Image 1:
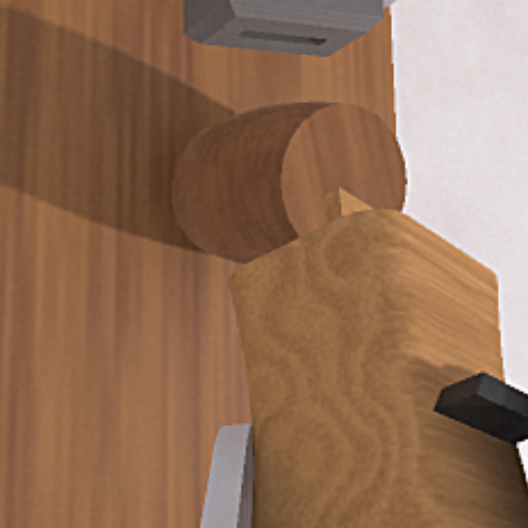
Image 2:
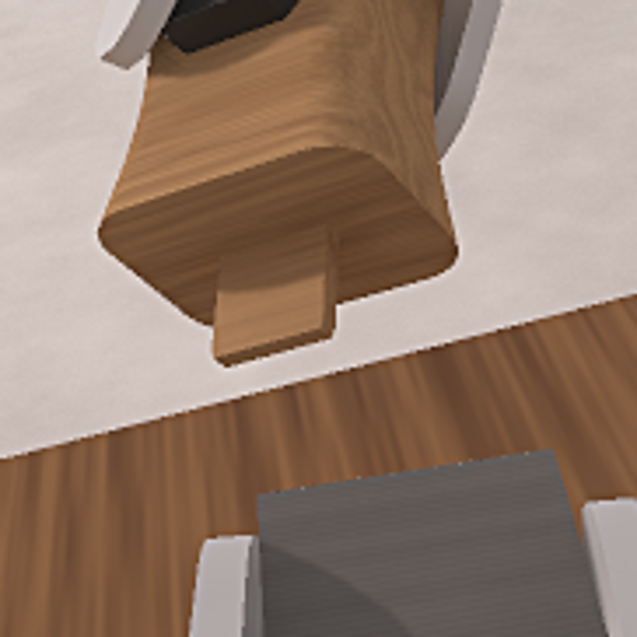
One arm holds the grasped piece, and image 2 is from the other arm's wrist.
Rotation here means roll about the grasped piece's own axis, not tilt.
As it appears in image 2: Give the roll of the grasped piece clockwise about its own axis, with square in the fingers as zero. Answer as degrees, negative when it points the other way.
32
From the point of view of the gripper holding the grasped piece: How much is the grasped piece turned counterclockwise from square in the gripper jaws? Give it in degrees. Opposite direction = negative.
32
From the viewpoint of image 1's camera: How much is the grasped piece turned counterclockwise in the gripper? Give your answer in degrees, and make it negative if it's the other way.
32
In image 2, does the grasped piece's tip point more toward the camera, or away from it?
Toward
